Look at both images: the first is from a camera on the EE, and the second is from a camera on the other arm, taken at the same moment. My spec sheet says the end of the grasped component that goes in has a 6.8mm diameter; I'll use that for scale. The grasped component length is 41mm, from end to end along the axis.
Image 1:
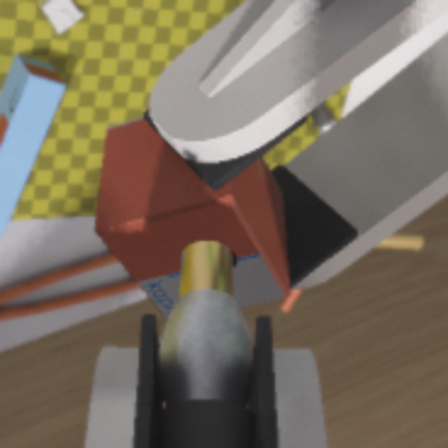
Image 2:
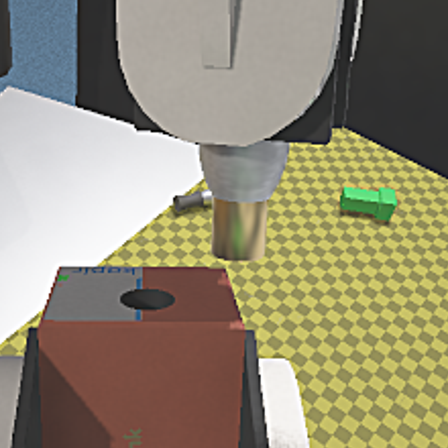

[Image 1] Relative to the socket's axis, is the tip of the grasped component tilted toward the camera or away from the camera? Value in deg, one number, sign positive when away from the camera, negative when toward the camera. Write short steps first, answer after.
If it were straight, the grasped component would be seen about 53° from end-on
It's seen about 53° from end-on
Its back end leans 53 - 53 = 0°
=> 0
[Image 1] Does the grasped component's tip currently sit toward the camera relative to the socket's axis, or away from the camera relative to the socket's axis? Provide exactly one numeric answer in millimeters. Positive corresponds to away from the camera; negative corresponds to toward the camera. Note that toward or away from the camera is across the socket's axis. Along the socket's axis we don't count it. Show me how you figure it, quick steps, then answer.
Image 1: tip at (206, 256), socket at (212, 261)
Image 2: tip at (237, 253), socket at (147, 299)
Let g be the gap along the axis, d the offset away from image 1's camera, and s the offset to the right in image 1
s ≈ -0.8 mm
In image 1 it looks -0.6 mm out along the axis: 0.8 g + 0.59 d = -0.6
In image 2 it looks 11.4 mm across the axis (right is positive): -0.93 d - 0.37 s = 11.4
Solving: g = 8.1 mm, d = -11.9 mm
=> -11.9
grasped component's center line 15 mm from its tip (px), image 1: (206, 358)
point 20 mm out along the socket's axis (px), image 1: (212, 383)
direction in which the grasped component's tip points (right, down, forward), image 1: [0.02, -0.75, 0.67]
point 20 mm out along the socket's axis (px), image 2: (149, 153)
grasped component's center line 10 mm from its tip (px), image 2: (241, 176)
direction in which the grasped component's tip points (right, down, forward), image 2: [-0.01, 0.96, 0.29]
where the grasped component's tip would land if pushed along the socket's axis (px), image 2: (234, 311)
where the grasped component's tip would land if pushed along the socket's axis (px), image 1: (206, 209)
